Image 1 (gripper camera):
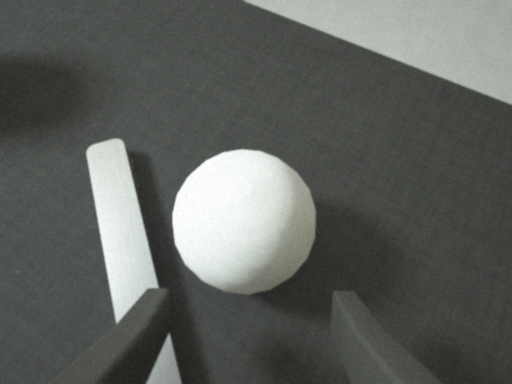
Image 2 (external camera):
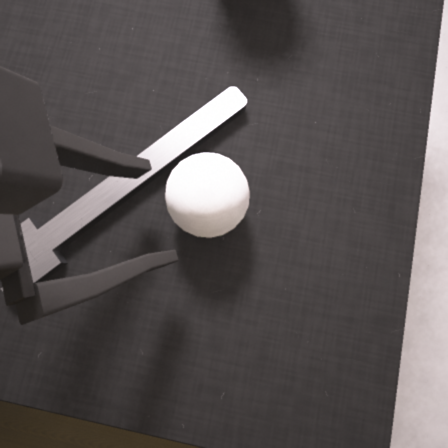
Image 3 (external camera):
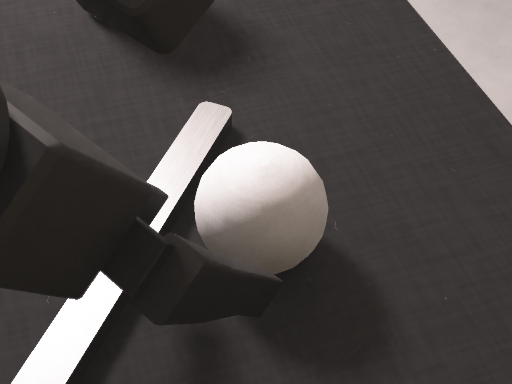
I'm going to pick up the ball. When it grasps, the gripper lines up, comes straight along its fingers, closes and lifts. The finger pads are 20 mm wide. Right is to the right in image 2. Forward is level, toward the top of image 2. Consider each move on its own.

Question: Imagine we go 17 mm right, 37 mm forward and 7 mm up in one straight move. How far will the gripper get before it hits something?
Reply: About 25 mm

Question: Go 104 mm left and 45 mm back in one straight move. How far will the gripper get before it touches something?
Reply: All the way
